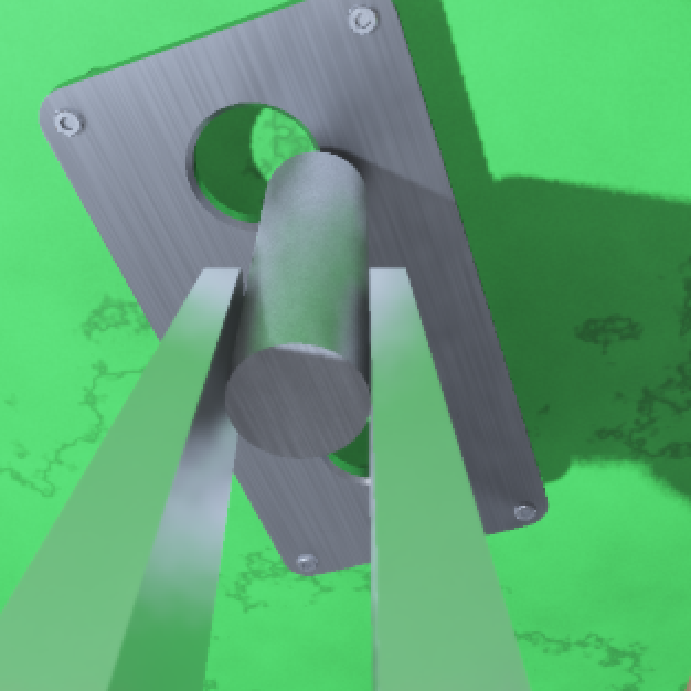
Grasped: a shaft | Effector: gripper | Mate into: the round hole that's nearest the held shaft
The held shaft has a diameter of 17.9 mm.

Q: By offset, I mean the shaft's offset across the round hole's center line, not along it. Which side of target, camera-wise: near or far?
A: Far.
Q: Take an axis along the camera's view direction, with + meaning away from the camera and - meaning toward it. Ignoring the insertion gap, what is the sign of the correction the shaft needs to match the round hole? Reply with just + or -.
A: -
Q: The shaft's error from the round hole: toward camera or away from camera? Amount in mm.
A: Away from camera, 2 mm.
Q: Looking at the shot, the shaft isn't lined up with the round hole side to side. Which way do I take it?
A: Left
